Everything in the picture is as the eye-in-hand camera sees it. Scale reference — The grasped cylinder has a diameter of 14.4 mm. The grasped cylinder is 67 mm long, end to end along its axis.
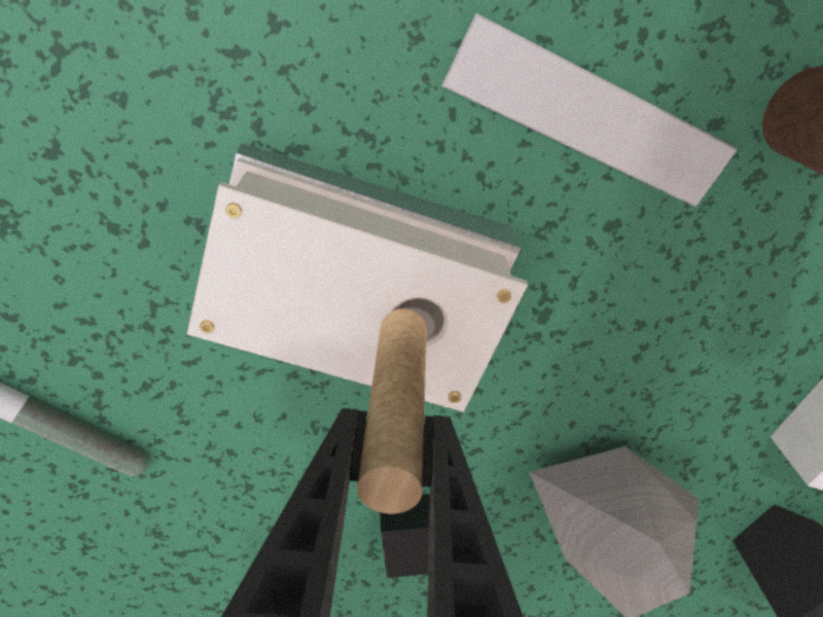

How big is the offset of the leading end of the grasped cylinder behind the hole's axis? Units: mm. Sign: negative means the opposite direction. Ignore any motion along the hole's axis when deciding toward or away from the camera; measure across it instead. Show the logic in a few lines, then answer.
Tip at [403, 329], hole at [418, 322]
Gap along the axis ≈ 1.5 mm
Pushed straight in, it lands at [403, 326]
Its miss has a component of 3.5 px away from the viewer
Scale that way ≈ 2.74 px/mm
Offset = 3.5 / 2.74 = 1.3 mm
Answer: 1.3

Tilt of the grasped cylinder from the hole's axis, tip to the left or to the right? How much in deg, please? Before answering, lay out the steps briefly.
Tip at [403, 329]
50 mm back along its center line: [394, 438]
If it were straight, that would be at [401, 438]
The difference has a component of 7.3 px to the left
At about 4.12 px/mm, that's 7.3 / 4.12 = 1.8 mm
Its back end leans asin(1.8 / 50) = 2° that way, so its tip points to the right
Answer: Right, 2°

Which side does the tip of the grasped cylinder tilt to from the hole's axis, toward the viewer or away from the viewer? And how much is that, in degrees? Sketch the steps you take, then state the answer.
Tip at [403, 329]
50 mm back along its center line: [394, 438]
If it were straight, that would be at [401, 438]
The difference has a component of 0.0 px toward the viewer
At about 3.13 px/mm, that's 0.0 / 3.13 = 0.0 mm
Its back end leans asin(0.0 / 50) = 0° that way
Answer: 0°
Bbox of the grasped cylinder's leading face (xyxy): [380, 309, 426, 348]
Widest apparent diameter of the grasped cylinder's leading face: 46 px
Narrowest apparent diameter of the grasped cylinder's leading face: 39 px
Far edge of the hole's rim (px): [418, 344]
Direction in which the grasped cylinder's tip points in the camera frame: [0.03, -0.51, 0.86]
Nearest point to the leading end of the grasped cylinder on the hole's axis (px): [418, 325]
